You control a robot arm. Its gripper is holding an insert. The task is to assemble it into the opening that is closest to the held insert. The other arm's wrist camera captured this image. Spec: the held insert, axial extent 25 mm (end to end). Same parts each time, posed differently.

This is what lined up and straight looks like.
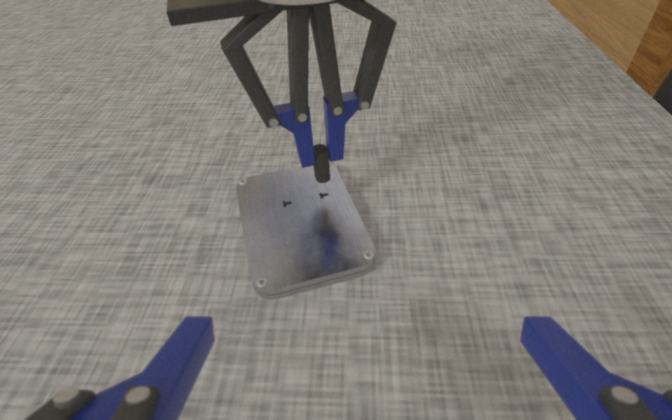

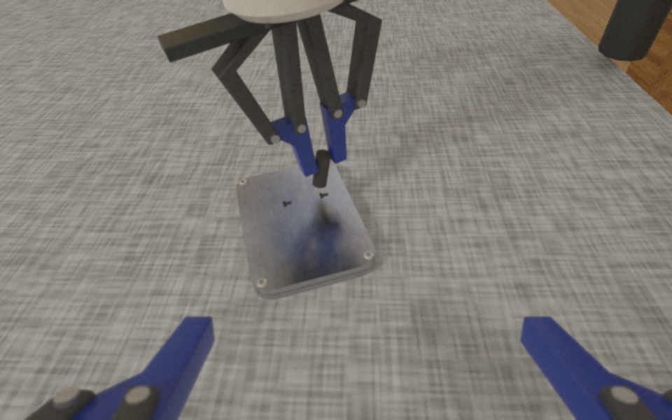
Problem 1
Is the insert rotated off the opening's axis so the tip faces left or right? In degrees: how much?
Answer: left, 11°
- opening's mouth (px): (324, 195)
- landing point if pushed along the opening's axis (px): (319, 195)

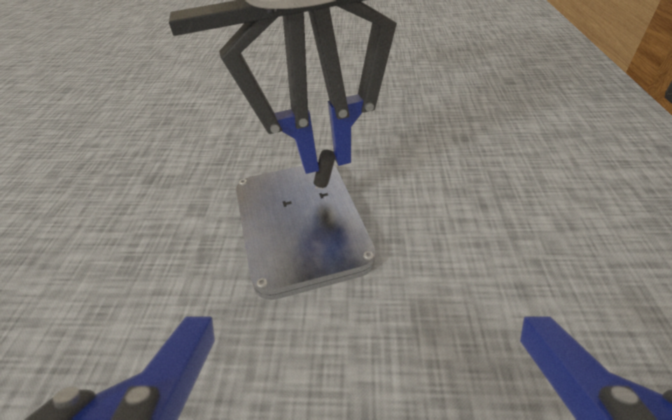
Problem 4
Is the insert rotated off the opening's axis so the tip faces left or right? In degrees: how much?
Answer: left, 15°
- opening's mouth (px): (324, 195)
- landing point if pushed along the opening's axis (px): (320, 197)

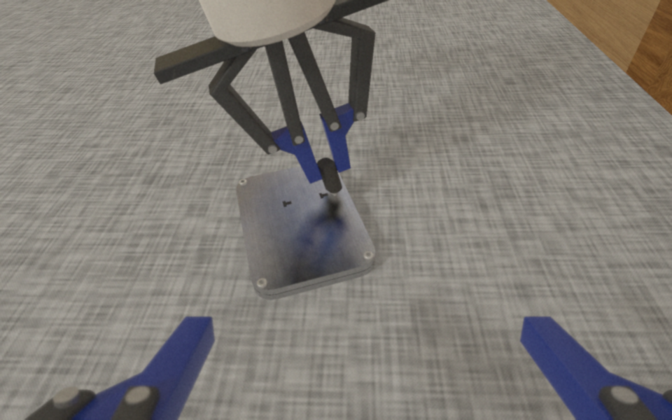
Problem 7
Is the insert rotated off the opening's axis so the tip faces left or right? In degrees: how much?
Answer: right, 11°
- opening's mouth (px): (324, 195)
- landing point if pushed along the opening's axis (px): (335, 193)

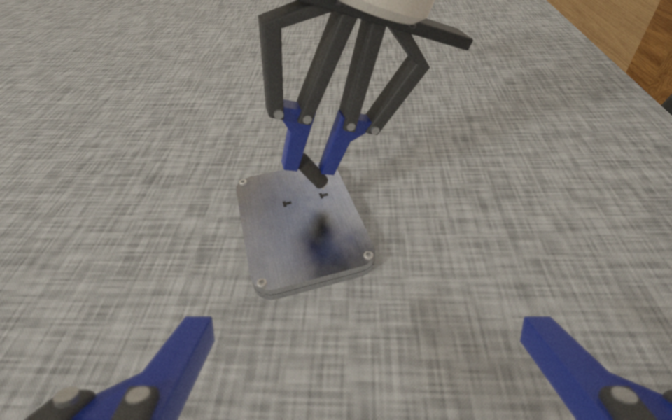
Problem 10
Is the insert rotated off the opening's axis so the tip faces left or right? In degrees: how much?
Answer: right, 29°
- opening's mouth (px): (324, 195)
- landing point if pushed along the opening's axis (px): (326, 199)
